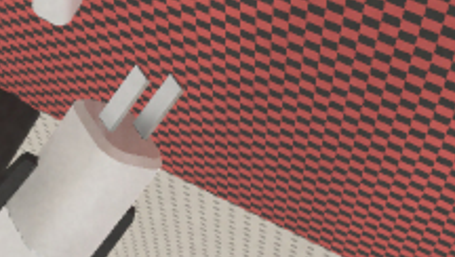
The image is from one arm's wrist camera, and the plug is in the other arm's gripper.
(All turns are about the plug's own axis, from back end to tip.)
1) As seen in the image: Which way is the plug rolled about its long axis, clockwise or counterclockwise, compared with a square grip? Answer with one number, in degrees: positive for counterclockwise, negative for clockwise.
28
